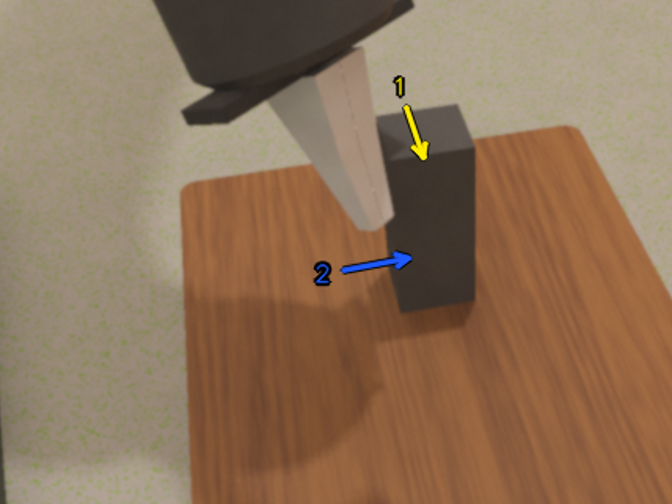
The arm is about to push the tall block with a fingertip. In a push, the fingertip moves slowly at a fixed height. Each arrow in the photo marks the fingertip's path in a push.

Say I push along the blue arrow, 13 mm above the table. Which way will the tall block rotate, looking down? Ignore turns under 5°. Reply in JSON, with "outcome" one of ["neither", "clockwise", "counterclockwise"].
{"outcome": "clockwise"}
